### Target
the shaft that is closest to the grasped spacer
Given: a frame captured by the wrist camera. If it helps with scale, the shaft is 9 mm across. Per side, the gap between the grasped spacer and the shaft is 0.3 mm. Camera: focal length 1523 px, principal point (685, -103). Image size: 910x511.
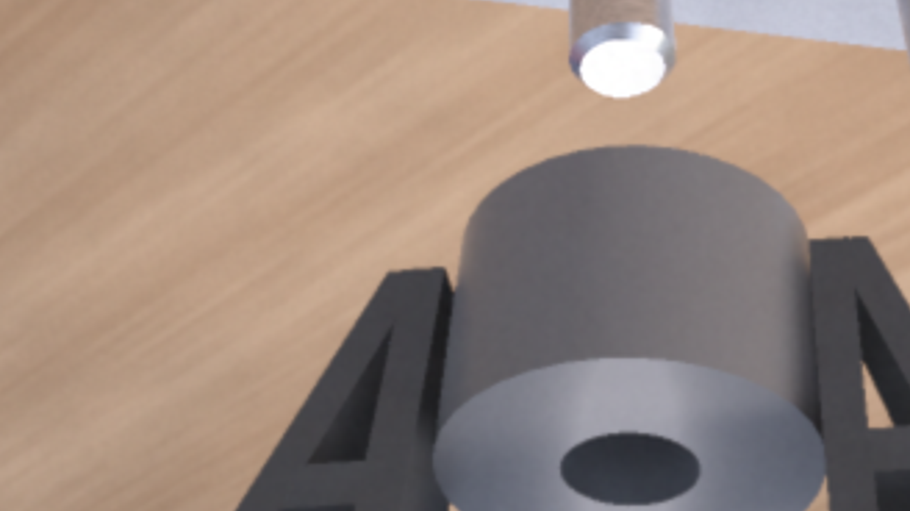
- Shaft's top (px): (623, 68)
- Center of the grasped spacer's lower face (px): (636, 257)
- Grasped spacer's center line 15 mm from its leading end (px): (631, 433)
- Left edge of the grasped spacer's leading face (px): (462, 257)
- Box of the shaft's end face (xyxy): [581, 41, 663, 95]
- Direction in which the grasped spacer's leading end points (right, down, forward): [0.00, -0.64, 0.77]
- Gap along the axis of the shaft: 15.9 mm
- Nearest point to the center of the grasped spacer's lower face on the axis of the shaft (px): (628, 227)
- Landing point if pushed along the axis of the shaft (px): (630, 99)
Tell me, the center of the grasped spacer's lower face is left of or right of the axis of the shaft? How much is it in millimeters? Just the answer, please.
Right, 0.6 mm
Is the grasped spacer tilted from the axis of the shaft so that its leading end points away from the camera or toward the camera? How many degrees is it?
Away, 2 degrees
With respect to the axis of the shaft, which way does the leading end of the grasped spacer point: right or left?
Right
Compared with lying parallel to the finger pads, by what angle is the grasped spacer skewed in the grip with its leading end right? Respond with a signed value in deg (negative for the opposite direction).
0
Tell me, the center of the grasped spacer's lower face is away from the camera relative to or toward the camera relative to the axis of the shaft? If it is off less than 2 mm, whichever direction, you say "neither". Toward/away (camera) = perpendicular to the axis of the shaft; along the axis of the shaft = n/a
Away
